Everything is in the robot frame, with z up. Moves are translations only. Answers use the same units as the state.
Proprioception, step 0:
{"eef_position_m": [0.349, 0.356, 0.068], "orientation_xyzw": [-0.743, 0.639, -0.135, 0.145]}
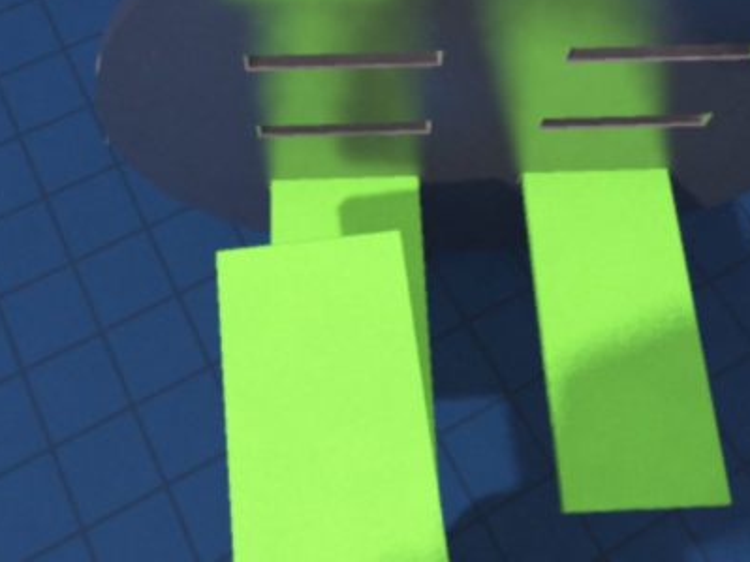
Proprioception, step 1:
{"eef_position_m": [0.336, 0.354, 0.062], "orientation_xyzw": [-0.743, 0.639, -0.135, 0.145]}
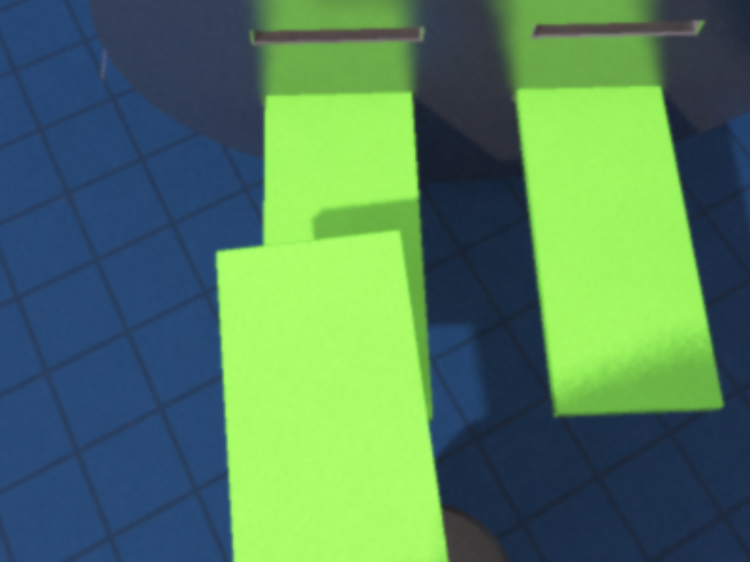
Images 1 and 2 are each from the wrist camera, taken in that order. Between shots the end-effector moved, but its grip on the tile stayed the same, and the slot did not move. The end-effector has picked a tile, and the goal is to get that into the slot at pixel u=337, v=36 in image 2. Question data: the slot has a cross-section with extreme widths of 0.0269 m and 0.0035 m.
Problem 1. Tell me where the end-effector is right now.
[0.336, 0.354, 0.062]

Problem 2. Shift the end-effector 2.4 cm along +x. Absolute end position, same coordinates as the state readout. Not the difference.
[0.360, 0.354, 0.062]
